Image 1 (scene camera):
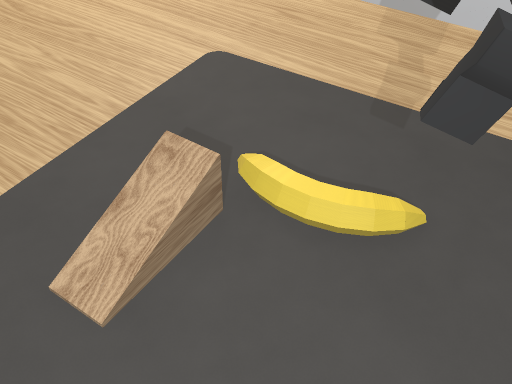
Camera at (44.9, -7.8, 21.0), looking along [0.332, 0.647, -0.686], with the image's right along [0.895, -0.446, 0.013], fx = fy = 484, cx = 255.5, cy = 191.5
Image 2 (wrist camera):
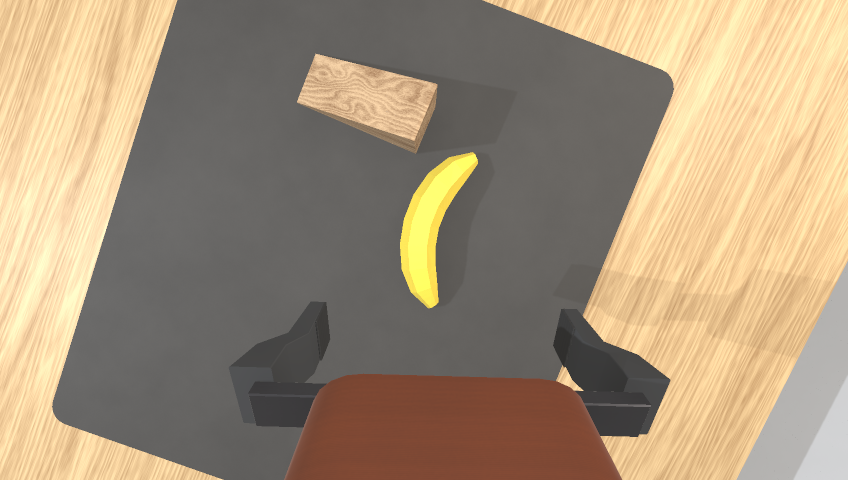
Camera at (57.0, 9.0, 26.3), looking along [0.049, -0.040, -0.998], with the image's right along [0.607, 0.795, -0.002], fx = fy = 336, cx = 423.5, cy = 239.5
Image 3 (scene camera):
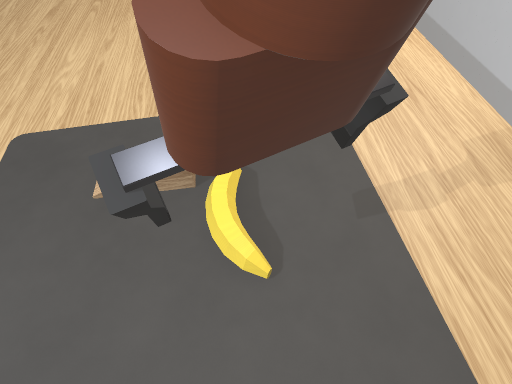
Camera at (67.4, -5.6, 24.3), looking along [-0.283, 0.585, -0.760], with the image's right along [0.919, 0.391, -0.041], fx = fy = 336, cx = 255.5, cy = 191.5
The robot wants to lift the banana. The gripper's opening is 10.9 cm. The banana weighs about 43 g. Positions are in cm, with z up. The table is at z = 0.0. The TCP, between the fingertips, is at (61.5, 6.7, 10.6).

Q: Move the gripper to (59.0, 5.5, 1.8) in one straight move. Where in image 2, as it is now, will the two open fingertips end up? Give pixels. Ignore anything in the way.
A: (328, 267) and (477, 271)

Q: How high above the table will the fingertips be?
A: 1.8 cm

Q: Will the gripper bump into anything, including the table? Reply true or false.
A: false

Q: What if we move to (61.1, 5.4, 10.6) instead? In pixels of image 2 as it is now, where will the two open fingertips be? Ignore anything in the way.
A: (303, 330) and (531, 337)

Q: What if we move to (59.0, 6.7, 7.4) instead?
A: (318, 269) and (510, 275)

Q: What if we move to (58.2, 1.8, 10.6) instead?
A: (206, 327) and (434, 333)

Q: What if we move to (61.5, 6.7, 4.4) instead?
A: (355, 292) and (520, 297)

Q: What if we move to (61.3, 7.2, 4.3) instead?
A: (359, 284) and (524, 289)

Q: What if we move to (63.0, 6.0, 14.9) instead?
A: (304, 402) and (613, 410)

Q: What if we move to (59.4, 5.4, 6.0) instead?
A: (312, 284) and (490, 289)
